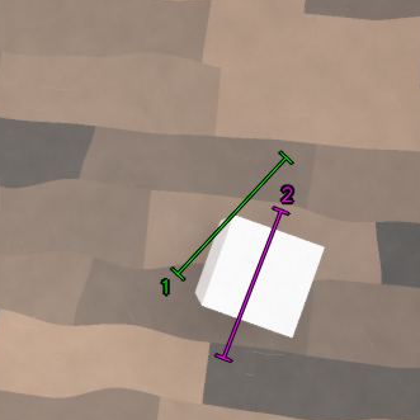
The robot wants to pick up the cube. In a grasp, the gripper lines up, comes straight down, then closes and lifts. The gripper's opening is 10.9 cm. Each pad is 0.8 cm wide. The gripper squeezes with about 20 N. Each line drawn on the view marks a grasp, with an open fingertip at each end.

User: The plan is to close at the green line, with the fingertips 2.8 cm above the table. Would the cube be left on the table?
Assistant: Yes.
